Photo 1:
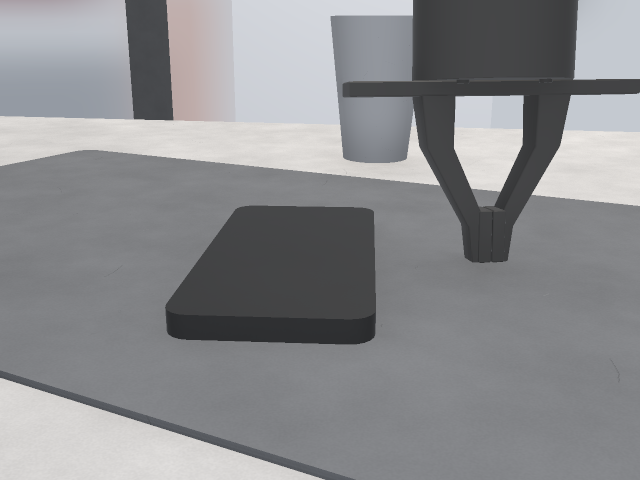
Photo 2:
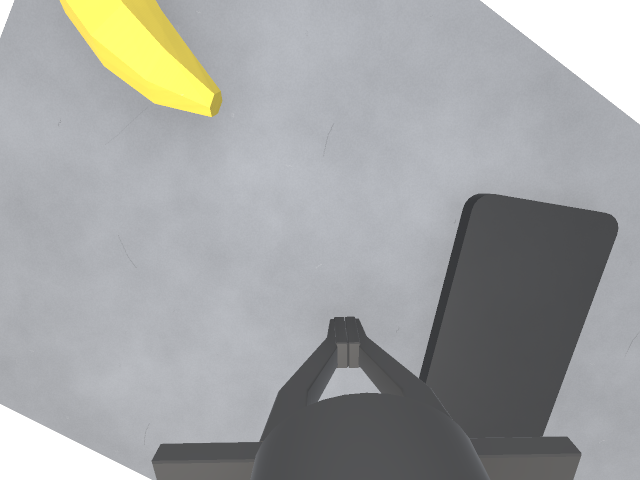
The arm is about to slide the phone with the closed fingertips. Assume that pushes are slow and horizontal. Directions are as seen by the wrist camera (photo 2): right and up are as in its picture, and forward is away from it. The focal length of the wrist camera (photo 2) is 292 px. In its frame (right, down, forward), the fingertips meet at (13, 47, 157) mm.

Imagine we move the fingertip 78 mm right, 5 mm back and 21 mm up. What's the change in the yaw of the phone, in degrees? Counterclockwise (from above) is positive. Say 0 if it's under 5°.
-24
